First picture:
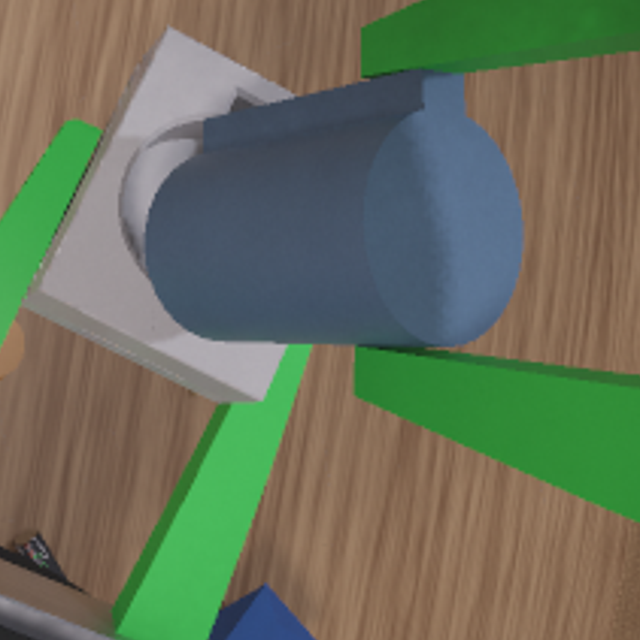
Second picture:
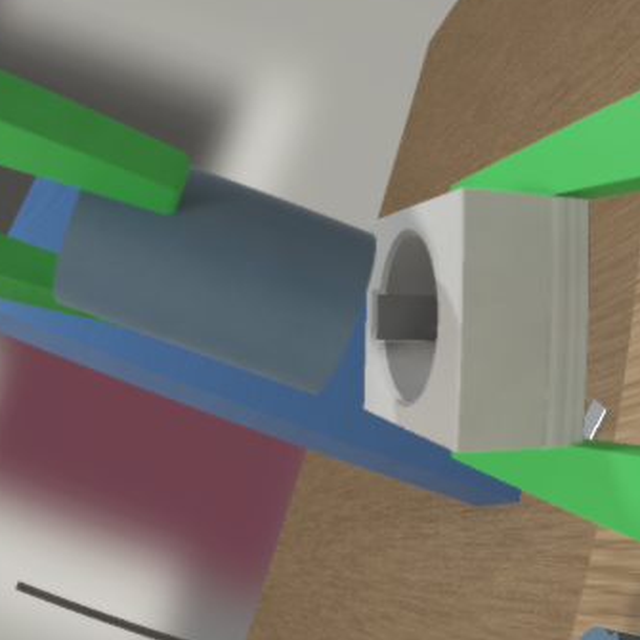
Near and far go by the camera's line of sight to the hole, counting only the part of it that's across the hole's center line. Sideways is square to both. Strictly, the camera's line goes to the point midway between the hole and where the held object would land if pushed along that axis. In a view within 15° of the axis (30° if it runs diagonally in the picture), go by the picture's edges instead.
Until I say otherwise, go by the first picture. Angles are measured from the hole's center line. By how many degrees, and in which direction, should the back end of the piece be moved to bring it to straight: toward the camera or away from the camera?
15°, toward the camera
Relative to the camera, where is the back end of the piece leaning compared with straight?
Away from the camera
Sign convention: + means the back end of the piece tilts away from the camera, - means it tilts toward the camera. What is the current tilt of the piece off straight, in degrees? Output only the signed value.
+15
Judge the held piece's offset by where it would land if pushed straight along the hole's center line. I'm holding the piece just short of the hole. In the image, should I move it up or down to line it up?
up
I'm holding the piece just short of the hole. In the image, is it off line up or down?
down
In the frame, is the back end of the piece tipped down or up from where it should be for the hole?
down
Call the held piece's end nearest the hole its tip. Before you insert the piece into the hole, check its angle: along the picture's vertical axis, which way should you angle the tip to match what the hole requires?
Down
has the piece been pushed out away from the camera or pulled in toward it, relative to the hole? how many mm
pulled in toward the camera, 7 mm
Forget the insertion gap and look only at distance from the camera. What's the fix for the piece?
Move it away from the camera.
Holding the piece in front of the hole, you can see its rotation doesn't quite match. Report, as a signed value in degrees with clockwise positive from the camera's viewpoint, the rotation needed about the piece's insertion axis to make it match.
+28 degrees
